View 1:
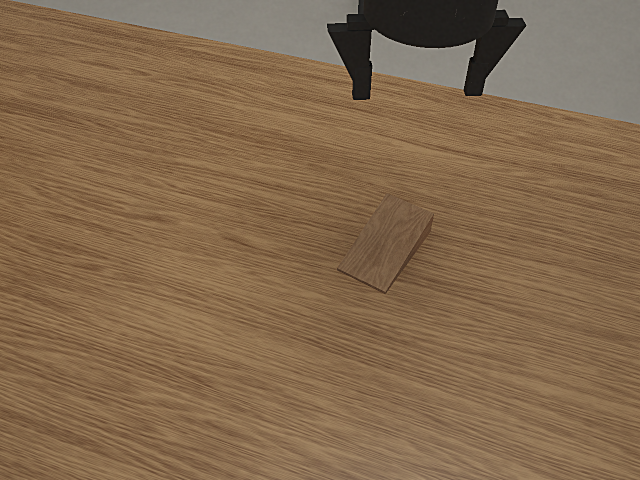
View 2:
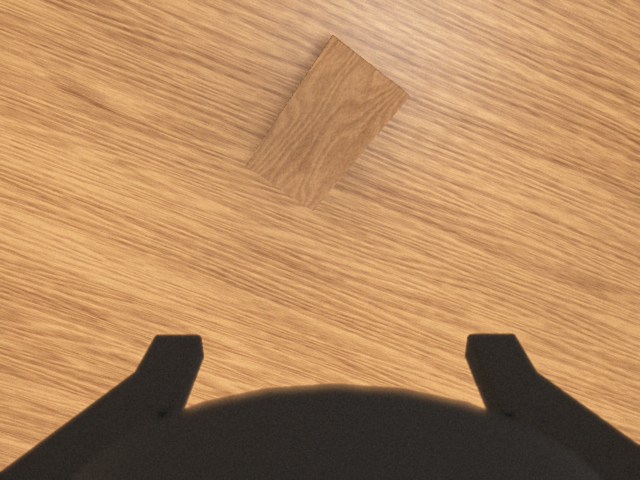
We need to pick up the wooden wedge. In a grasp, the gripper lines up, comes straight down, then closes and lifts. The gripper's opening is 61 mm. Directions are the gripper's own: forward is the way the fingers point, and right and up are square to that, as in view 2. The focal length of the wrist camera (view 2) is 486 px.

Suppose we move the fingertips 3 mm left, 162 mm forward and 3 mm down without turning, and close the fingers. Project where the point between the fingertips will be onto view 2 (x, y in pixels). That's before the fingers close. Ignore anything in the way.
(326, 168)

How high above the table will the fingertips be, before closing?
8 mm

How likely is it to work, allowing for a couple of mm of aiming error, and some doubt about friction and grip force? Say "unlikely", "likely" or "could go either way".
unlikely

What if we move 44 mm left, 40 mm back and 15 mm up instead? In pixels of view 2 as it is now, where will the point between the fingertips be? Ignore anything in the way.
(39, 428)

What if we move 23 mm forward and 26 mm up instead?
(332, 207)

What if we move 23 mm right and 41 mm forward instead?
(406, 265)
